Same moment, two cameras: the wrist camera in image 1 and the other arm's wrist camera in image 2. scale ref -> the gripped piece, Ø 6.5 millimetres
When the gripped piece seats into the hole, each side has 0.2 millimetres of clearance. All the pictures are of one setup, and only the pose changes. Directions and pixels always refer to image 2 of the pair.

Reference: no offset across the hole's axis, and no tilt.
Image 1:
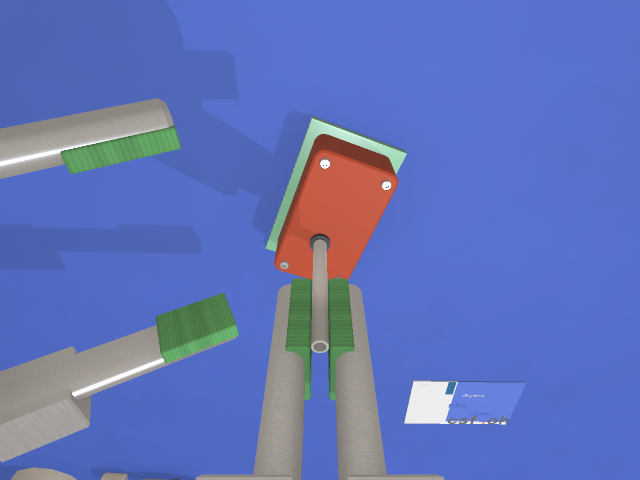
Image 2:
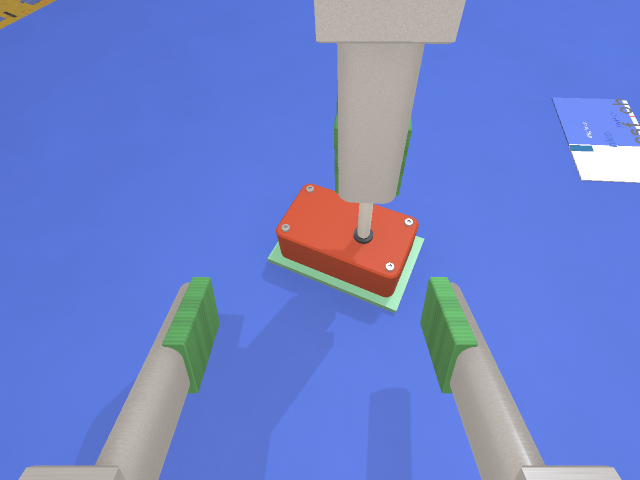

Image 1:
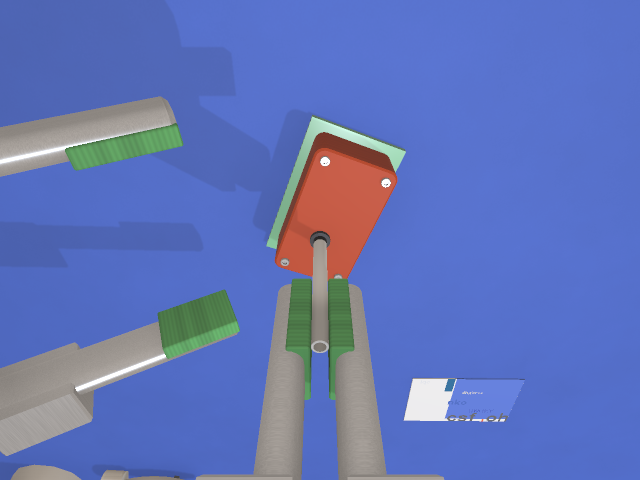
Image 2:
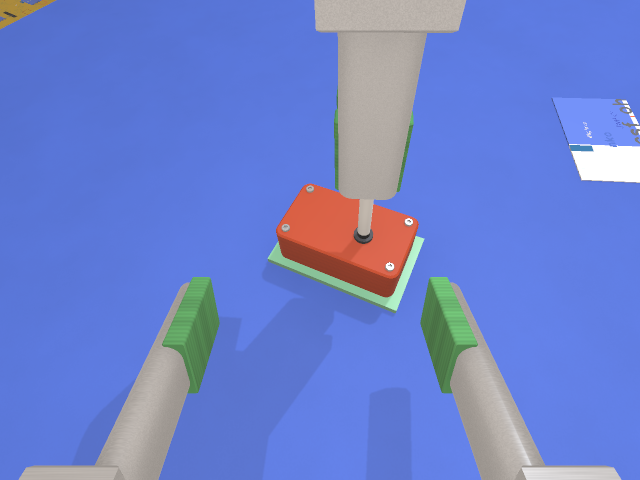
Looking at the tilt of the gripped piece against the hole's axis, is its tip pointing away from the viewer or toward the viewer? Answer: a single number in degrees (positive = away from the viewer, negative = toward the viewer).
0
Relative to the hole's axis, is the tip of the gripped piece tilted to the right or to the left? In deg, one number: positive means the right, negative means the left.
0
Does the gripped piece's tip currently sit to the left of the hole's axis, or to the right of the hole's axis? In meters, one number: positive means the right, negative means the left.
0.0000
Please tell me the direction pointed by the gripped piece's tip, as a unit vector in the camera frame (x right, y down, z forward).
[0.04, 0.54, 0.84]
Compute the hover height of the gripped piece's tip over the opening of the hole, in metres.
0.0029

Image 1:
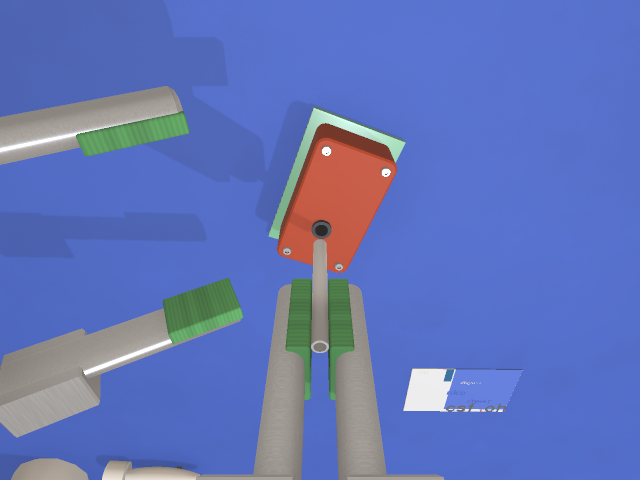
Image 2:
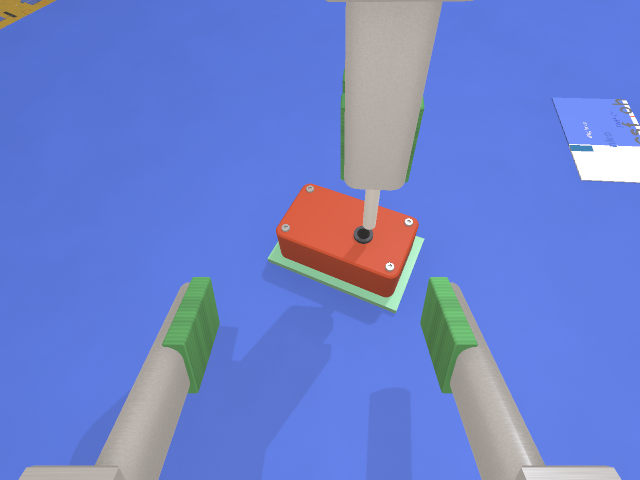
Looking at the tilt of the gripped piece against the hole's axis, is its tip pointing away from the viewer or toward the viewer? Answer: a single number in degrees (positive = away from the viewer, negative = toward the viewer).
0
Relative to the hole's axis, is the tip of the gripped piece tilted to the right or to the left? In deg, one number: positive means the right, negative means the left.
0
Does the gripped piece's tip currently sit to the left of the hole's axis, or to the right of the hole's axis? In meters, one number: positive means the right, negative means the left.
0.0024
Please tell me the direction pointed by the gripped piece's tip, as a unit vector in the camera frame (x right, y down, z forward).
[0.04, 0.54, 0.84]
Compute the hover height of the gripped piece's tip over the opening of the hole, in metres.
0.0096
